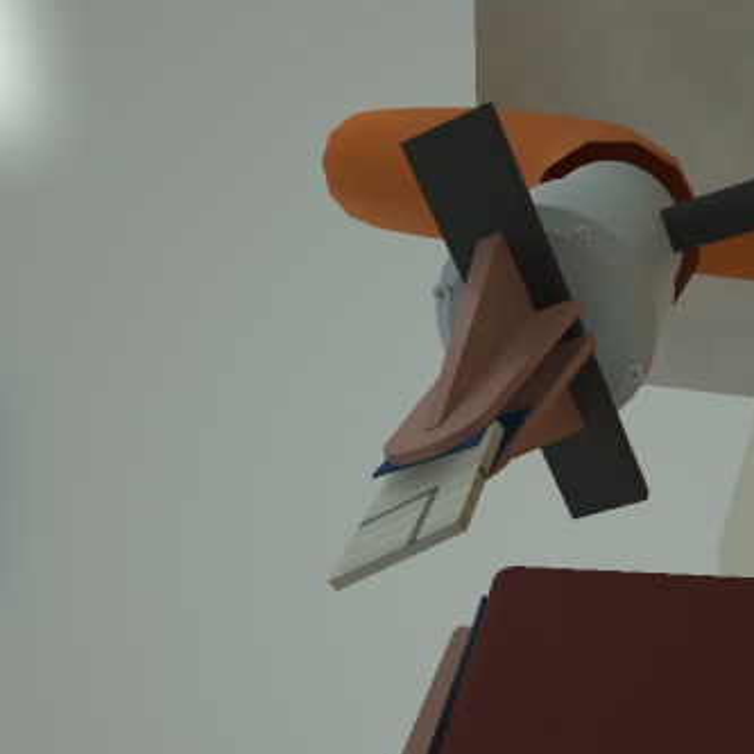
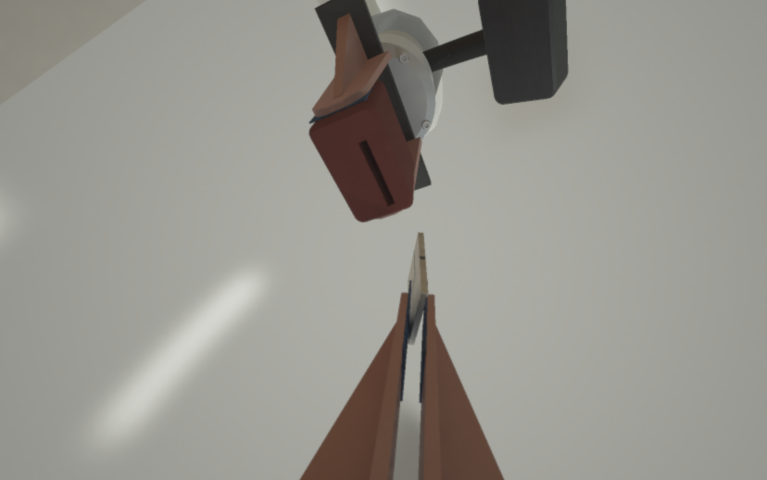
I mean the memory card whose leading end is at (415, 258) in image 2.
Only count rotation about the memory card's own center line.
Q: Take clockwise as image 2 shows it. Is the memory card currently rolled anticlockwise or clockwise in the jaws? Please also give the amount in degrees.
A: Clockwise, 7 degrees
